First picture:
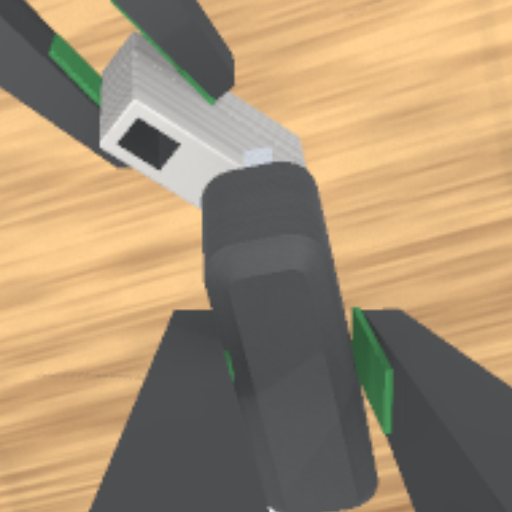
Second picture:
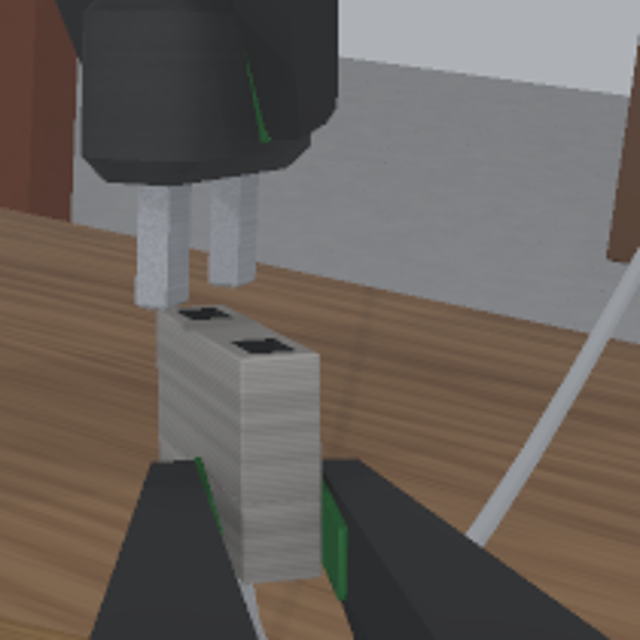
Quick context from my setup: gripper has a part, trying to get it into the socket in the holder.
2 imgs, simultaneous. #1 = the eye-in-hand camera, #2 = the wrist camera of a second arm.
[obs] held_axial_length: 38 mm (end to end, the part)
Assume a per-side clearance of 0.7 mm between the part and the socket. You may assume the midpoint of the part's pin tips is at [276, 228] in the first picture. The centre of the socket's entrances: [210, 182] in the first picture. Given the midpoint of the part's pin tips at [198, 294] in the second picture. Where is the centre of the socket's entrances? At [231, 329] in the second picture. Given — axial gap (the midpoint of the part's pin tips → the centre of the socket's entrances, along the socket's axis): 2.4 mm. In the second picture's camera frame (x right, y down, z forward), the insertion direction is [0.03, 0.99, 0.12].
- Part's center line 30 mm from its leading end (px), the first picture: [291, 359]
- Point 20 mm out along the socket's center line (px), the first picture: [217, 256]
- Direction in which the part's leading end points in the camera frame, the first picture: [0.05, -0.47, 0.88]
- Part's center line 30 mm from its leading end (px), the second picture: [205, 55]
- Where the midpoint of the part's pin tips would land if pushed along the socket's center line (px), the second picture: [199, 313]
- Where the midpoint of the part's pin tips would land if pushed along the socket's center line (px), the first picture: [274, 220]
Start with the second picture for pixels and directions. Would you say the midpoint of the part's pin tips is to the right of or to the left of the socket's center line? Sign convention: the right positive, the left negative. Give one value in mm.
-3.9
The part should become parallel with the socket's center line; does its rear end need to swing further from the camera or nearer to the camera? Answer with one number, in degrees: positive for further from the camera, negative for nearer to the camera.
-0.7
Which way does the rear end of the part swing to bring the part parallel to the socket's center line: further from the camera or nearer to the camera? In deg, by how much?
Nearer, 0.7°
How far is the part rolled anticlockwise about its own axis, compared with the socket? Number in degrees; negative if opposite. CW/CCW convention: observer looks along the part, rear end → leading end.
-40.9
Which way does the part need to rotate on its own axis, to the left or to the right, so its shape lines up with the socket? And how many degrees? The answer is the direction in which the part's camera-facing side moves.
Right, 40.9°
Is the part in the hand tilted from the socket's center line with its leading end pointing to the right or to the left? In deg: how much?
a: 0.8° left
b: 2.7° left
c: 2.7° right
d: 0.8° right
b
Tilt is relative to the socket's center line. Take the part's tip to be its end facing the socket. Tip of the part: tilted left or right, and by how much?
Left by 2.7°
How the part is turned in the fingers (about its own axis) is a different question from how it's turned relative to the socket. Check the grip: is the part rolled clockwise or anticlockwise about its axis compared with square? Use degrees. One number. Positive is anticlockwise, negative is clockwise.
+14.1
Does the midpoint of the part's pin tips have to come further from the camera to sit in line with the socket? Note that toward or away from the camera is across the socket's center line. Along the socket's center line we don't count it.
No
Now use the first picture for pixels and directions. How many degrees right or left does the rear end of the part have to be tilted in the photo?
2.0° right.
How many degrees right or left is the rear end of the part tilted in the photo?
2.0° left.
